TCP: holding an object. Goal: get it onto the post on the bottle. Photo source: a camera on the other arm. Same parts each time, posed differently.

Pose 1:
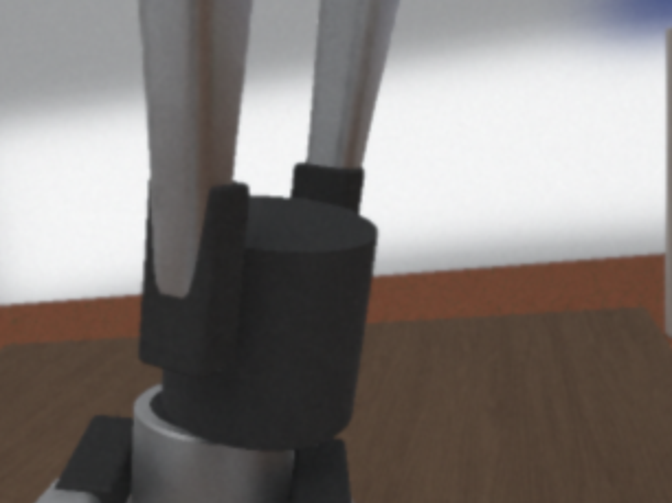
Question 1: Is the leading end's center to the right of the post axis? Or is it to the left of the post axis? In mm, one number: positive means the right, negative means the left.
6.8

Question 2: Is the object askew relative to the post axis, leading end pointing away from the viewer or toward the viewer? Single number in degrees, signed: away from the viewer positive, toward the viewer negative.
6

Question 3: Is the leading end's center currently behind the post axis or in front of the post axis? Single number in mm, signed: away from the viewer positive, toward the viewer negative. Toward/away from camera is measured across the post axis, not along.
-3.5
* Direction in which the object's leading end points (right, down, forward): [-0.08, 0.91, 0.40]

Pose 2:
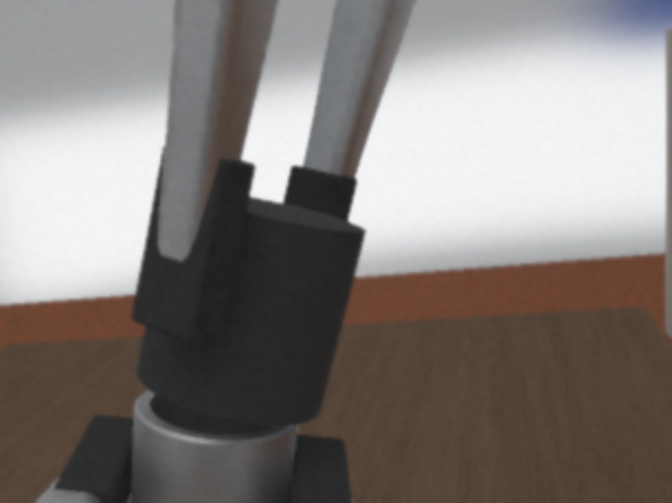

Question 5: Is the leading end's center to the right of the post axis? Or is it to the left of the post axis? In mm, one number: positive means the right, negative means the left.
1.9

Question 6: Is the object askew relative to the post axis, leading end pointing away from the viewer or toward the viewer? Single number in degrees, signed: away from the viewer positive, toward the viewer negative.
-3

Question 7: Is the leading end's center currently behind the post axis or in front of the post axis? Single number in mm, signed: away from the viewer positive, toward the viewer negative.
-0.6
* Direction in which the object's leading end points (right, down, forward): [-0.21, 0.94, 0.25]
